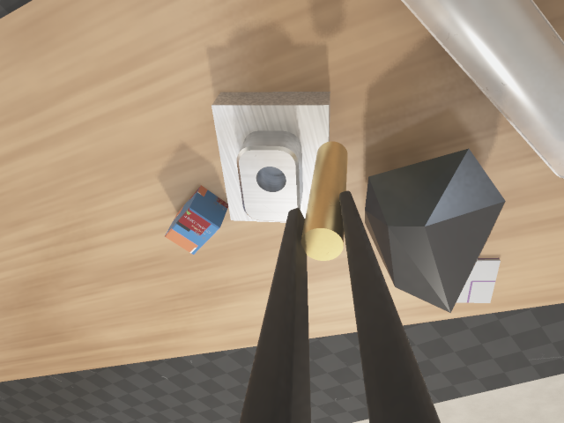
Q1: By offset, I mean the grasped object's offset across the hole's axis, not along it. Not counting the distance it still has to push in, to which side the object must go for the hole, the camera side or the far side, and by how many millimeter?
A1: To the far side, 16.2 mm.

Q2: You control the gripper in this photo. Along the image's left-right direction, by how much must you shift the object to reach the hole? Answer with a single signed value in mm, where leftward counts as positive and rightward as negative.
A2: +21.1 mm

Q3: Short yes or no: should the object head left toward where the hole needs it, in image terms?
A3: Yes

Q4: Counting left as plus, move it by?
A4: 21.1 mm
